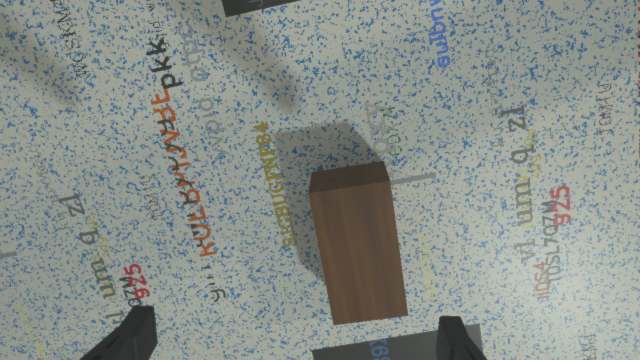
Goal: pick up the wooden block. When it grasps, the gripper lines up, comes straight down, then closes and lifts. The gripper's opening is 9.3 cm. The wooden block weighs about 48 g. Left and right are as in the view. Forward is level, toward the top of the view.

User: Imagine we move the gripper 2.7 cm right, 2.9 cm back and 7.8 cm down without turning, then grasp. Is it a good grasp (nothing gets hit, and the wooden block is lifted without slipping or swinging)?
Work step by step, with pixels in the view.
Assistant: Open fingertips: [270, 283] and [456, 289]
Their height above the table: 2.0 cm
Way in: clear.
The fingers overlap it by 1.2 cm from their tips.
Width at the pads: 3.9 cm
Once gripped, the pads press on it about 10° from head-on.
Weight: about 48 g
Center of mass: [358, 242], 2.3 cm horizontally from the middle of where it's gripped
The pads can hold that.
Answer: Yes.
